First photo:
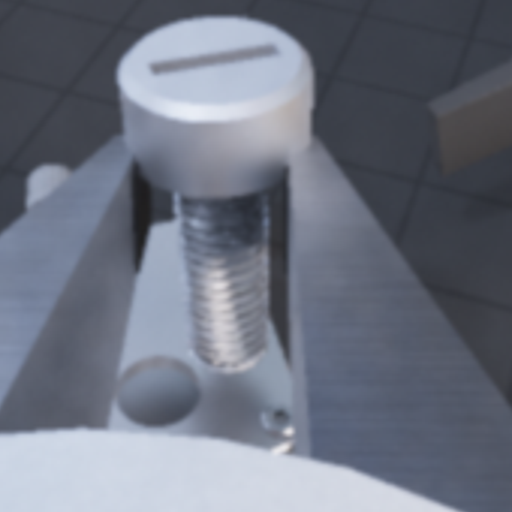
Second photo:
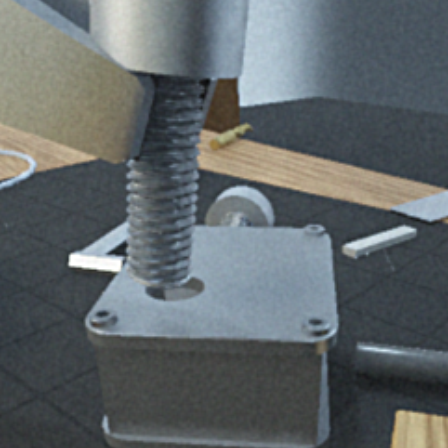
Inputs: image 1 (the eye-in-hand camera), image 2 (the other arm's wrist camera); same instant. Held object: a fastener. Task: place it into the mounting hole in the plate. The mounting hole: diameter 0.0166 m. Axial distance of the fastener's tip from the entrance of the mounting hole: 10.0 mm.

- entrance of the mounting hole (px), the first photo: [158, 390]
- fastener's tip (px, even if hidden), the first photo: [228, 344]
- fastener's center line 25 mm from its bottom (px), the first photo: [223, 242]
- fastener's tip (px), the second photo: [159, 274]
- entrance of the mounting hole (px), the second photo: [175, 287]
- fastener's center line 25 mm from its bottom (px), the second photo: [163, 172]
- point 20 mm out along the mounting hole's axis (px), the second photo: [169, 216]
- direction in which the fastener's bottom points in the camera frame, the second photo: [-0.12, 0.86, 0.50]
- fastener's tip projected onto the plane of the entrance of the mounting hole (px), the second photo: [162, 310]
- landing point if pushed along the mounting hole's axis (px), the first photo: [227, 376]
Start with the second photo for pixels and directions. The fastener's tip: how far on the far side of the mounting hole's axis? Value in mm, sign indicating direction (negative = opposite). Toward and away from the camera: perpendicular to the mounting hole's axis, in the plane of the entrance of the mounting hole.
-13
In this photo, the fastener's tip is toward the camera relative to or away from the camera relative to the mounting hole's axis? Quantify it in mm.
13 mm toward
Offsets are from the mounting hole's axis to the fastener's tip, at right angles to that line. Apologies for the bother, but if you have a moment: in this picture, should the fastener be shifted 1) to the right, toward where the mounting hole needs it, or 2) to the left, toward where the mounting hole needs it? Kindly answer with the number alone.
1
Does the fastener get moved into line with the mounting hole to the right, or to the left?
right
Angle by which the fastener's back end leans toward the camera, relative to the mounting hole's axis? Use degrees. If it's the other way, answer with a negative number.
2
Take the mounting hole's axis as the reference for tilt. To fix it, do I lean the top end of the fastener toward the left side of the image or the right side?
Left side
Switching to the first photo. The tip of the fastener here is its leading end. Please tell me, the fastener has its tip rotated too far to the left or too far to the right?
Too far to the right.
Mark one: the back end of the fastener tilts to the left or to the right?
left
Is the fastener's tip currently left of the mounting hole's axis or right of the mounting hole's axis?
right
